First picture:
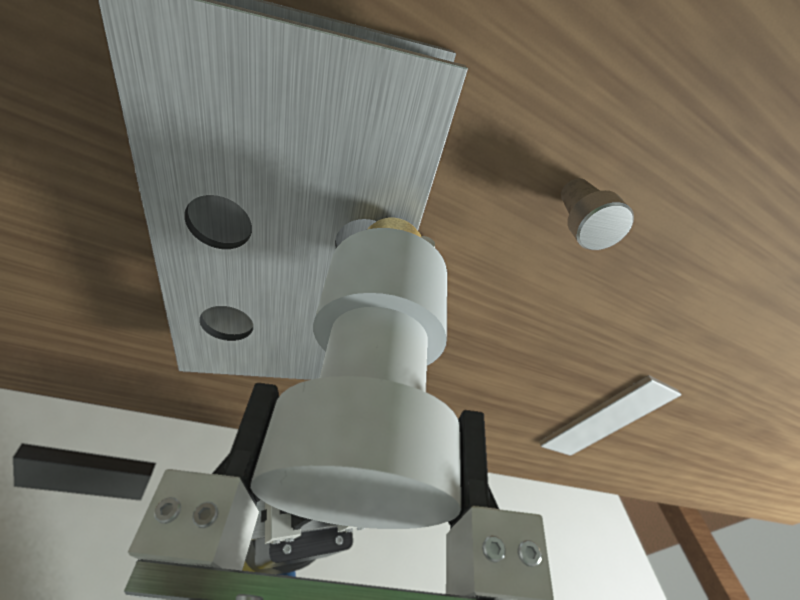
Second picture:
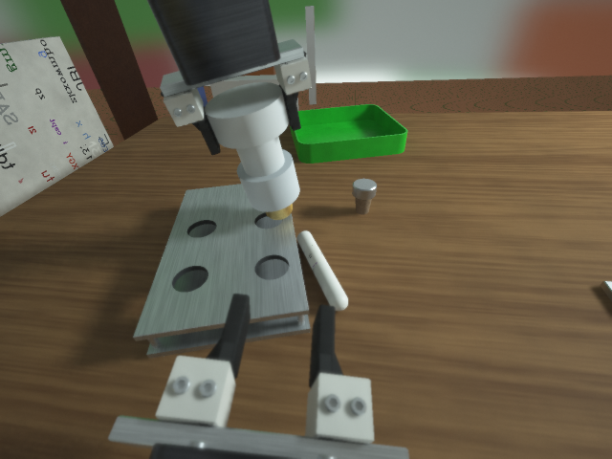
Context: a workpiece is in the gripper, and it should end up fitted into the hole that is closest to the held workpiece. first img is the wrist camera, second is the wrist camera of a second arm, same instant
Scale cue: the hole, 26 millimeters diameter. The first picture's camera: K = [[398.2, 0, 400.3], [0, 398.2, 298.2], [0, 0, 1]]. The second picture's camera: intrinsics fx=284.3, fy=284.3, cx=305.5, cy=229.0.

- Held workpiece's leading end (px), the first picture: x=393, y=239
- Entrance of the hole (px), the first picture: x=364, y=244
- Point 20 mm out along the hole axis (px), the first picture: x=365, y=273
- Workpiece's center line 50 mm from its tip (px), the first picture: x=380, y=331
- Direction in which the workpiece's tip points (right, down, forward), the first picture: [0.08, -0.74, 0.66]
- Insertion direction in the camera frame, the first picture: [-0.09, -0.68, 0.73]
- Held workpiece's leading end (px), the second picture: x=280, y=211
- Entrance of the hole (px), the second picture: x=268, y=220
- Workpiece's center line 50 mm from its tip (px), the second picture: x=265, y=167
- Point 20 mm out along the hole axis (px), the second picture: x=265, y=201
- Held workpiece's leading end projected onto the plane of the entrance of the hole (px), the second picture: x=280, y=214
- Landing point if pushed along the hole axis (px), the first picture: x=393, y=235
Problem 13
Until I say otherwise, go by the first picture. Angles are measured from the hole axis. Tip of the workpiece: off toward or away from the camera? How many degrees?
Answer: Toward, 5°
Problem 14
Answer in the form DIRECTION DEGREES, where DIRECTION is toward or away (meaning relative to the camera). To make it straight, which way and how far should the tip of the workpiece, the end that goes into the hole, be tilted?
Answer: away 5
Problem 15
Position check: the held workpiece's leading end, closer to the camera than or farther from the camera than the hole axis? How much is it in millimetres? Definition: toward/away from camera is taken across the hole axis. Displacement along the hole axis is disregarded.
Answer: Closer, 3.9 mm
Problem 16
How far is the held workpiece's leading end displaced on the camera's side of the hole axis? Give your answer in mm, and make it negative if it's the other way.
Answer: +3.9
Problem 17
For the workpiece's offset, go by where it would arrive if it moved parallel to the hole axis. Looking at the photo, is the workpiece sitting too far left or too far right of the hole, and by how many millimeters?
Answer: Too far right, 12.8 mm
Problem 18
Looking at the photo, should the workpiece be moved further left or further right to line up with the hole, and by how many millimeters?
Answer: Further left, 12.8 mm
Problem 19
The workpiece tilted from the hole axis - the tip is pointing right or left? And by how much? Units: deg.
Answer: Right, 10 degrees
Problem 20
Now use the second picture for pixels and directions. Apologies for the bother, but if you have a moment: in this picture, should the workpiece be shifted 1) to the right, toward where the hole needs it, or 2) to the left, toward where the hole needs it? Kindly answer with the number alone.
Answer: 2
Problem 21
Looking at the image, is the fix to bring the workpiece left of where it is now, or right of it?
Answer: The fix is to bring it left.
